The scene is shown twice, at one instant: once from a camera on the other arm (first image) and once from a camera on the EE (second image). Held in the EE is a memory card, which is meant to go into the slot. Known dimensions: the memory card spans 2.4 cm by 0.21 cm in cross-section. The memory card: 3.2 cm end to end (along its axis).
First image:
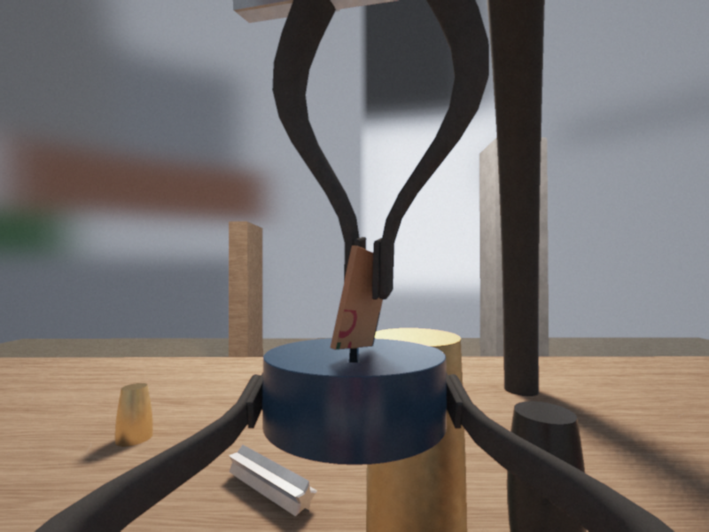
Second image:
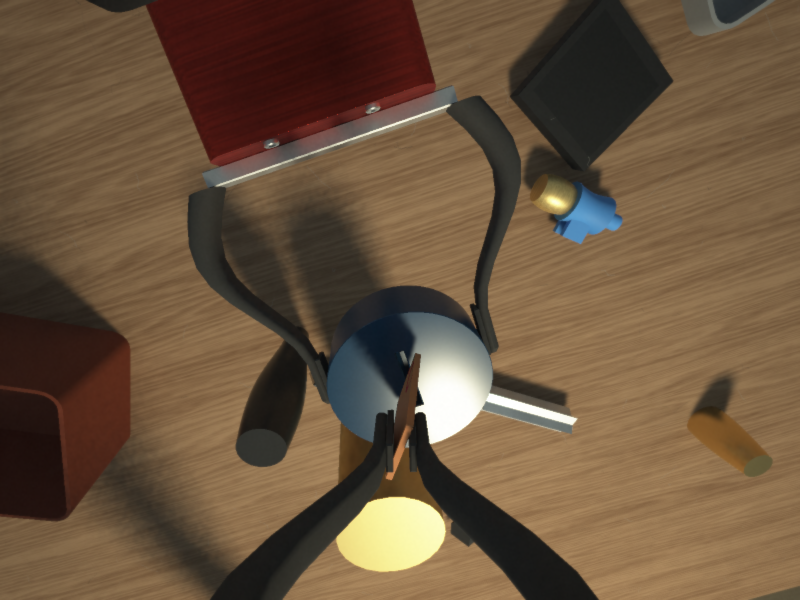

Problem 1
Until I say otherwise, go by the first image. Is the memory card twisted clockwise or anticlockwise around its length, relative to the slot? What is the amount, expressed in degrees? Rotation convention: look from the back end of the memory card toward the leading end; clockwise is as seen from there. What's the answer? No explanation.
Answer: 32° clockwise

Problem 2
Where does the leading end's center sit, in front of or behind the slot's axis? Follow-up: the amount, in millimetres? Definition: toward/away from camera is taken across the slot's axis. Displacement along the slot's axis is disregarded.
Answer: 2.4 mm in front

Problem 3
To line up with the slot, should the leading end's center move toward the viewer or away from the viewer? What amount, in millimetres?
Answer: 2.4 mm away

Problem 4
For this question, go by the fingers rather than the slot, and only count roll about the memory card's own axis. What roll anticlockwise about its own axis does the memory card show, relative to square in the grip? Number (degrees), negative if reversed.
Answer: -15

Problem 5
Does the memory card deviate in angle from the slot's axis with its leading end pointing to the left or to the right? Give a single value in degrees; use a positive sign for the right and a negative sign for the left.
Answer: -12
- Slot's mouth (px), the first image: (353, 353)
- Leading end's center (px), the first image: (353, 347)
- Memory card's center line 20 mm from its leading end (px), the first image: (365, 287)
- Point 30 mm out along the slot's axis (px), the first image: (353, 264)
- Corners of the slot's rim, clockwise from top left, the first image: (349, 346), (357, 346), (358, 362), (348, 362)
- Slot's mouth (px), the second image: (410, 380)
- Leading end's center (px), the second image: (408, 379)
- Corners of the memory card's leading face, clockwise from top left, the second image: (415, 352), (421, 354), (403, 403), (397, 402)
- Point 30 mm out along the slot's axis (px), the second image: (421, 442)
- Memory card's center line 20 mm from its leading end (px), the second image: (402, 422)
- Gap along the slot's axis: 2.5 mm
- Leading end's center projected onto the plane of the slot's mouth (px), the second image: (408, 374)
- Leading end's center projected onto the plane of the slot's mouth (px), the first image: (353, 355)

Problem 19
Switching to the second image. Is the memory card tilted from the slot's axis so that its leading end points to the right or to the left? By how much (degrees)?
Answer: 12° right

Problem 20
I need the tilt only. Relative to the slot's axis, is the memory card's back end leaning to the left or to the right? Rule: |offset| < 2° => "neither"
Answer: Left

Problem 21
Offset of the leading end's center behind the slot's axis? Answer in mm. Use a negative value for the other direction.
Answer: -2.4

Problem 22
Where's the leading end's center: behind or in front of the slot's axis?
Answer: In front
